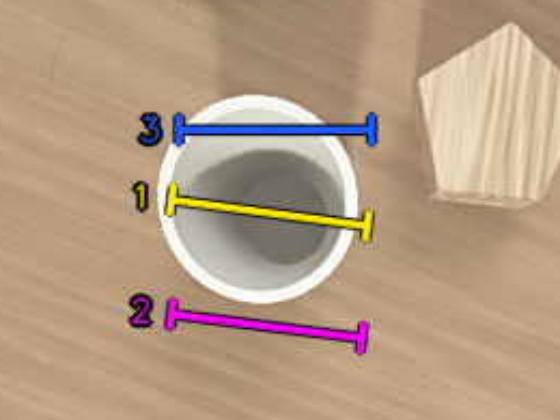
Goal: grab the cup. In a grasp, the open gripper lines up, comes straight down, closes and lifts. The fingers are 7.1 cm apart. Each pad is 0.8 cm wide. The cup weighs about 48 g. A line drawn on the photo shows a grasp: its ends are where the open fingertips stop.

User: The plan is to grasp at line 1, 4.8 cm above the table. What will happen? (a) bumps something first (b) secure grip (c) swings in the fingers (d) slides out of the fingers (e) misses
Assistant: b
